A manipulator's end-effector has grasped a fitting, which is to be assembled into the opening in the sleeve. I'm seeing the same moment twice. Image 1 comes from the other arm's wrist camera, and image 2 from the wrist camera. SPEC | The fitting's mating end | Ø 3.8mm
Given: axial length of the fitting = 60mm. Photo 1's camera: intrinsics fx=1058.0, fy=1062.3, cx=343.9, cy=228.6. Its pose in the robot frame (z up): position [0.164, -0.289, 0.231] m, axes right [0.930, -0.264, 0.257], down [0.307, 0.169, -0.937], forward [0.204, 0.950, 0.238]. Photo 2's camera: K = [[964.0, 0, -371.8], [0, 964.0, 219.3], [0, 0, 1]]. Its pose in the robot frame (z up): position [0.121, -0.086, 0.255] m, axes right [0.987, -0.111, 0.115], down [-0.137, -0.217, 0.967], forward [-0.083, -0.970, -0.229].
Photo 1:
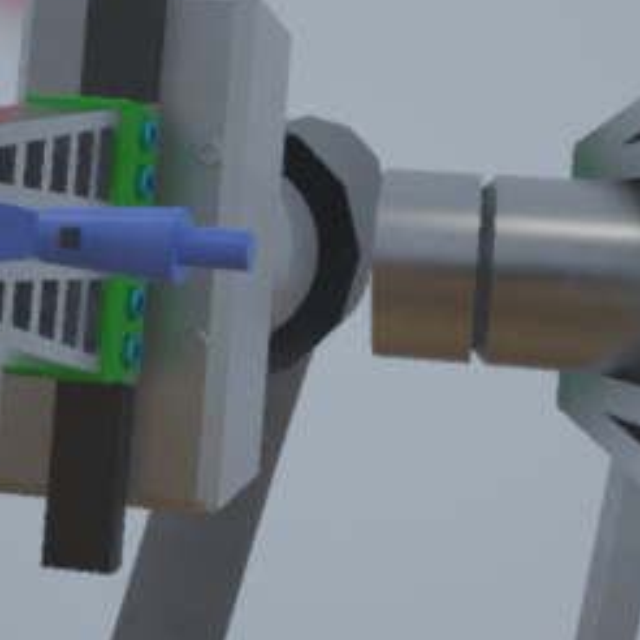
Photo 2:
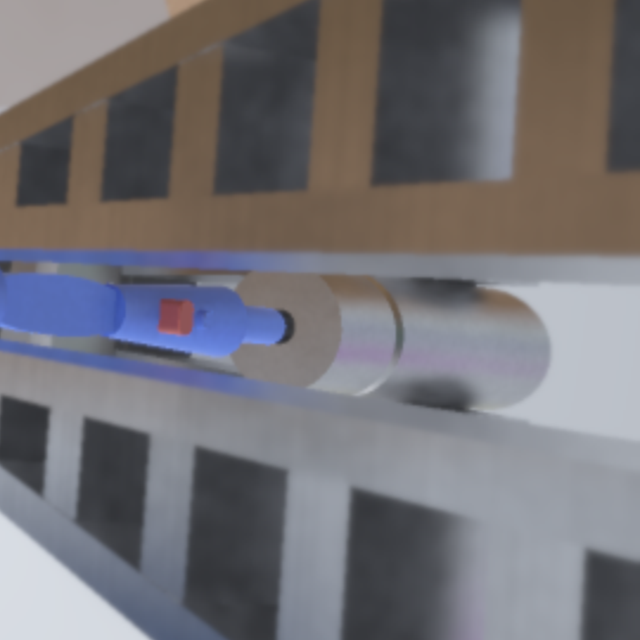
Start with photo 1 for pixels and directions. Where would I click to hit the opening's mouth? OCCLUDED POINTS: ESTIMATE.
(381, 262)
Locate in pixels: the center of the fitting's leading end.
(251, 251)
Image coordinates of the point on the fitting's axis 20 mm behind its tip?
(46, 235)
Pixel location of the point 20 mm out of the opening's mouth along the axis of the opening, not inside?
(144, 245)
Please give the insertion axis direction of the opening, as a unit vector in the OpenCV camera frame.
[0.99, 0.07, -0.12]
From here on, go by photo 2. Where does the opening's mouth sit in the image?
(279, 326)
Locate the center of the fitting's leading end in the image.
(269, 326)
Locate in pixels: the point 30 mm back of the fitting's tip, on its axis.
(19, 301)
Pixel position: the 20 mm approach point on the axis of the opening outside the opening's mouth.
(137, 311)
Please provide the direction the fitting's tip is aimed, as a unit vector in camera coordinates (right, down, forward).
[0.96, 0.11, 0.24]
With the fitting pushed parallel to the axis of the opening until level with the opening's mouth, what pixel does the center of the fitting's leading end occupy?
(367, 336)
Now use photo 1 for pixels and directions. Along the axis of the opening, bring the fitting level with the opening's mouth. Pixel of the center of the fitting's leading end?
(391, 261)
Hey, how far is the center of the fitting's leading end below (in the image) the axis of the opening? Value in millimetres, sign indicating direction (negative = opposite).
0
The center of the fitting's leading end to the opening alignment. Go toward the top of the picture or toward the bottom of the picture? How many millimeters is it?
0 mm
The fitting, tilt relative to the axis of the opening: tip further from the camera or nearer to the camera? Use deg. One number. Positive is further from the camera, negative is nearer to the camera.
0
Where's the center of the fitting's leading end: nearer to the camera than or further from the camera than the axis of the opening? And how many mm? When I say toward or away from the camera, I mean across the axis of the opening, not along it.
further, 10 mm
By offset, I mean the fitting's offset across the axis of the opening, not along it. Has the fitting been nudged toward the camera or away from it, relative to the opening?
Away from it
